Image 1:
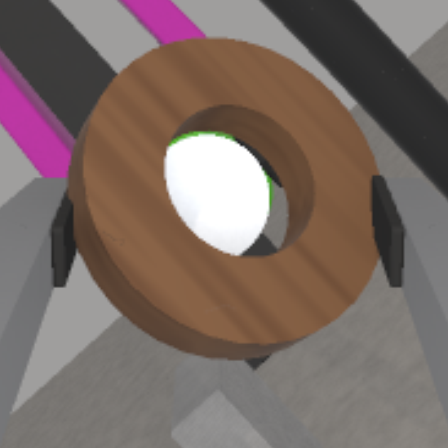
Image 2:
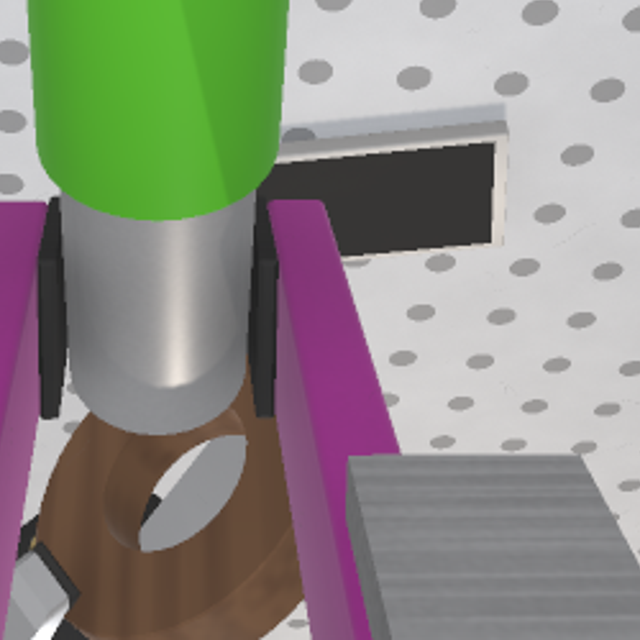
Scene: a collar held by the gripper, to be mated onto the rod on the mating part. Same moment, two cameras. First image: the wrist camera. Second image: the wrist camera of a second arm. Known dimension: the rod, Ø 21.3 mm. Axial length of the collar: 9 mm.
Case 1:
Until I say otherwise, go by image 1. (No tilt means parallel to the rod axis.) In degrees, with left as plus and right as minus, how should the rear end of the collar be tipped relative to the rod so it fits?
+22°
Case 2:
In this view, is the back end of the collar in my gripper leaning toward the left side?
No
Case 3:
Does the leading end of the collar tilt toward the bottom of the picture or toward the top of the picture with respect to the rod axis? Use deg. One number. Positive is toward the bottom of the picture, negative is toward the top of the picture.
23
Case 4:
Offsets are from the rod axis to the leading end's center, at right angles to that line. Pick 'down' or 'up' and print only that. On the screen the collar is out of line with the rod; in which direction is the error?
up
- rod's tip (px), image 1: [205, 199]
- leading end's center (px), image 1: [218, 201]
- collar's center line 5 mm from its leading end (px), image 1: [231, 188]
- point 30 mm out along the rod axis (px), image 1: [201, 208]
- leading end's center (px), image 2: [173, 471]
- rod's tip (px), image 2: [157, 362]
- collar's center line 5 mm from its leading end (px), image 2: [193, 492]
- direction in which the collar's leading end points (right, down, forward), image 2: [-0.53, -0.70, -0.48]
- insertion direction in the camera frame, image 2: [0.01, -0.81, -0.59]
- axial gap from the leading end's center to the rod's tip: 22.9 mm
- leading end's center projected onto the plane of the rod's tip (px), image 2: [174, 355]
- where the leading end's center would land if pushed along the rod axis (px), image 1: [219, 194]
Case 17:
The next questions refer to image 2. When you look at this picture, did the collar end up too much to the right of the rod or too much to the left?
right
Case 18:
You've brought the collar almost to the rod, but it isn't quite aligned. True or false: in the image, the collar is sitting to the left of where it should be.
False
